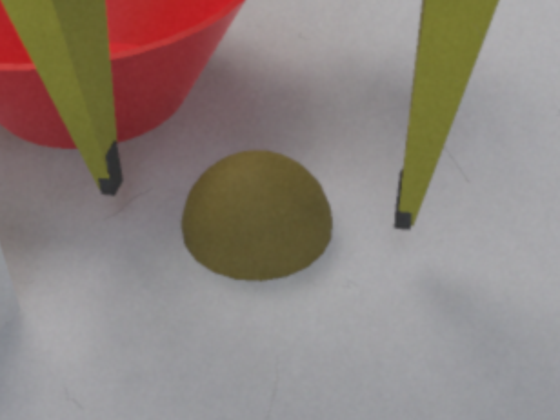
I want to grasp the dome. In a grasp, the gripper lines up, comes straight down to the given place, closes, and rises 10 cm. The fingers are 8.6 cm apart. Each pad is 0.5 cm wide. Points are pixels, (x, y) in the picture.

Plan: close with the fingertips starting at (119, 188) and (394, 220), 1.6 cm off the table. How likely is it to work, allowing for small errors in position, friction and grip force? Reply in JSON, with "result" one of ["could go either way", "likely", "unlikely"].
{"result": "unlikely"}
